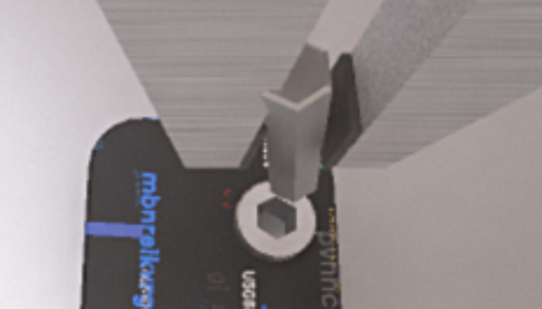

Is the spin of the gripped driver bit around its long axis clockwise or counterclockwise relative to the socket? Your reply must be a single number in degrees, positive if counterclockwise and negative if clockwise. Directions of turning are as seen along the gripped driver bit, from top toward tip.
4
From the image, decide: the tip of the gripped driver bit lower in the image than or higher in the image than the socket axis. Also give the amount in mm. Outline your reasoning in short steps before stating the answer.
Tip at x=291, y=178, socket at x=276, y=217
Gap along the axis ≈ 26.6 mm
Pushed straight in, it lands at x=260, y=222
Its miss has a component of 5.2 px down in the image
Scale that way ≈ 4.93 px/mm
Offset = 5.2 / 4.93 = 1.1 mm
So: Lower, 1.1 mm
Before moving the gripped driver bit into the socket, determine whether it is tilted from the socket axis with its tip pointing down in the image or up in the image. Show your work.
Tip at x=291, y=178
50 mm back along its center line: x=293, y=96
If it were straight, that would be at x=388, y=43
The difference has a component of 47.3 px down in the image
At about 7.64 px/mm, that's 47.3 / 7.64 = 6.2 mm
Its top leans asin(6.2 / 50) = 7° that way, so its tip points up in the image
So: Up
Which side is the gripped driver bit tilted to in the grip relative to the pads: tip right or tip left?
Right
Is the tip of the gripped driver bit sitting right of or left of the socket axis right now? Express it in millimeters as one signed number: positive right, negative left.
-3.3
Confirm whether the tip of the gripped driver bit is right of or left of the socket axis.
Left
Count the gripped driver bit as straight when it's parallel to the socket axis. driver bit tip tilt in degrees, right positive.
13
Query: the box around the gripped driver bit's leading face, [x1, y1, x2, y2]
[271, 158, 312, 199]
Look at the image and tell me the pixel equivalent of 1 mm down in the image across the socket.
4.9
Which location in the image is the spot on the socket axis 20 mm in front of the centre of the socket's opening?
x=301, y=185
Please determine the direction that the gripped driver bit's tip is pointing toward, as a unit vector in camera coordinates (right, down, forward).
[0.23, 0.27, 0.94]
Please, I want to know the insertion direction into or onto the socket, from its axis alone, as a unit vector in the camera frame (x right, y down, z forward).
[0.00, 0.40, 0.92]
